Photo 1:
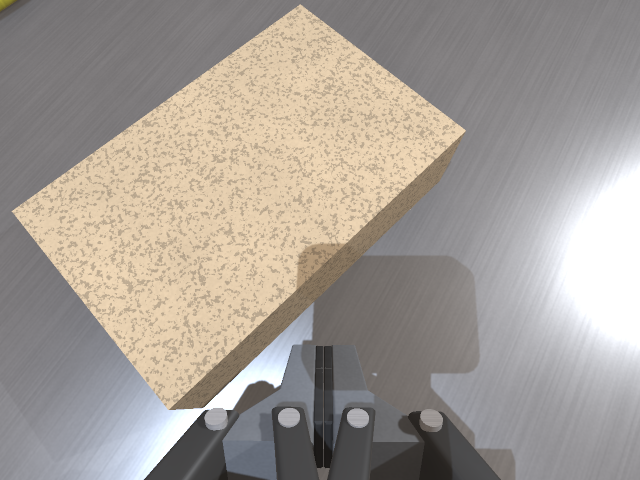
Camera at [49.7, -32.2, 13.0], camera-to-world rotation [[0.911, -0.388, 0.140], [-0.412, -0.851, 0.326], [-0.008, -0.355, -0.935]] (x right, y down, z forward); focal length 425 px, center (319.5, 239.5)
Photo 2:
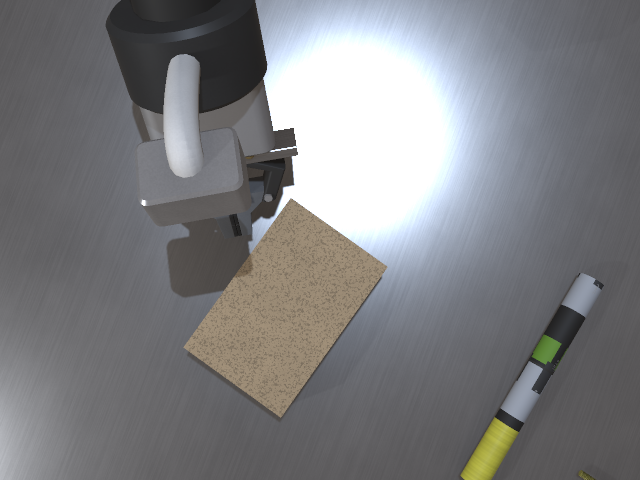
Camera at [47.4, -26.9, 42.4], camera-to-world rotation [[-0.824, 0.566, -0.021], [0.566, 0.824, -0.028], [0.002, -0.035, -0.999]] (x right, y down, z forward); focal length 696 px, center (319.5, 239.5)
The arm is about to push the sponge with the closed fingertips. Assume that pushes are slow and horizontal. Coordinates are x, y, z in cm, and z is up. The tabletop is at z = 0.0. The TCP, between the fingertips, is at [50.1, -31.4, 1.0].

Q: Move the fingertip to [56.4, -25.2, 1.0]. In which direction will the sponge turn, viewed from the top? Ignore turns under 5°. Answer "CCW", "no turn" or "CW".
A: CCW
